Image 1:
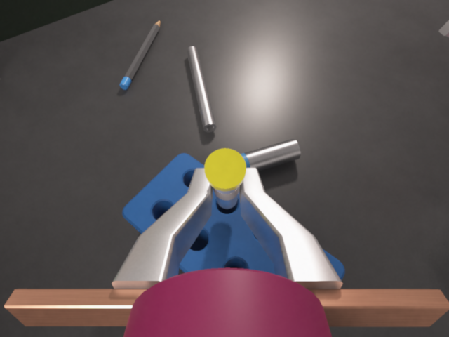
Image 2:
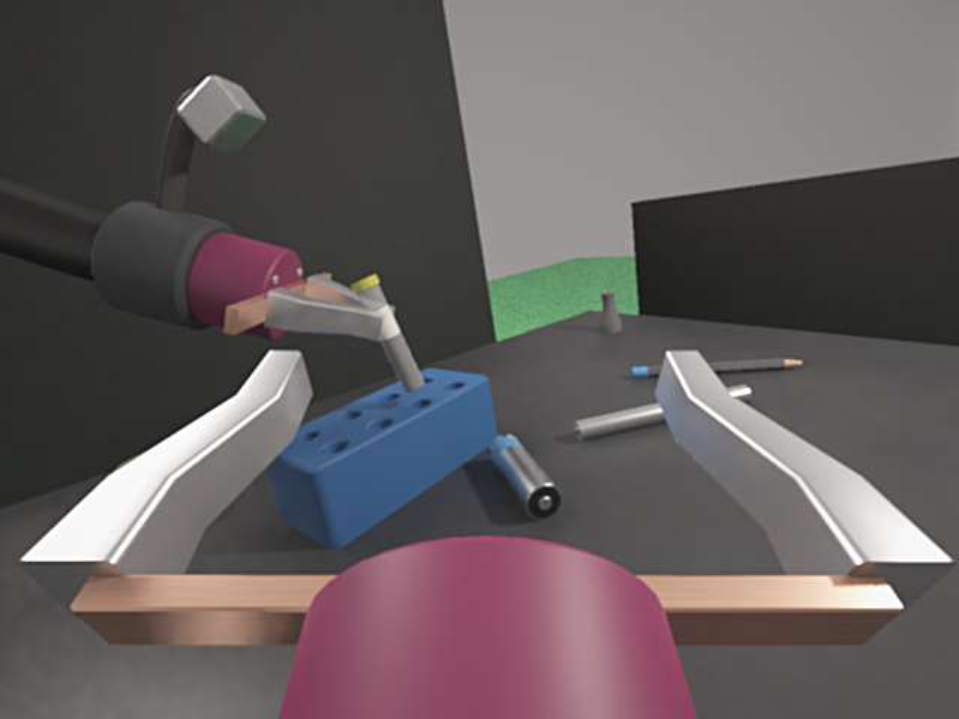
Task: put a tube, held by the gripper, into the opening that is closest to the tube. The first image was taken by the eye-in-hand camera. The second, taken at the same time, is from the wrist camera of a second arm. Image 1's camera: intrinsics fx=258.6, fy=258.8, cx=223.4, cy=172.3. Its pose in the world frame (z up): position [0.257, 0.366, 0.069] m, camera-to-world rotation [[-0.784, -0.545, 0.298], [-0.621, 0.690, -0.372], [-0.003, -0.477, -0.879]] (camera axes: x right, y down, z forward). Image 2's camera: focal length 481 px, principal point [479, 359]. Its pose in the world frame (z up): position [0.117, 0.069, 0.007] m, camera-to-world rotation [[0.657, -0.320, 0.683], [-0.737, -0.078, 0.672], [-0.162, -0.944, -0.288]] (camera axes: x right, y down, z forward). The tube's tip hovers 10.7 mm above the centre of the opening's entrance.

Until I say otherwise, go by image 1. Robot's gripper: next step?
Swing the tube's top 14° farther from the camera, pivoting on its lower end. Shift the tube 0.9 mm farther from the camera. Then push it straight in.
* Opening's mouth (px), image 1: [226, 203]
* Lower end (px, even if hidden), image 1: [227, 198]
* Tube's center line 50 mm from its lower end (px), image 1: [226, 182]
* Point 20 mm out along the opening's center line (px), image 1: [227, 191]
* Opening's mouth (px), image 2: [419, 403]
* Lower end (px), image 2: [414, 388]
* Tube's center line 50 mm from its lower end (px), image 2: [381, 318]
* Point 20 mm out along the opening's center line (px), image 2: [413, 374]
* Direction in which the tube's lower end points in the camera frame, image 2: [0.39, 0.89, 0.24]
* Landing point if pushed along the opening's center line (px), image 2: [418, 403]
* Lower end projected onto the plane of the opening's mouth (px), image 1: [226, 204]
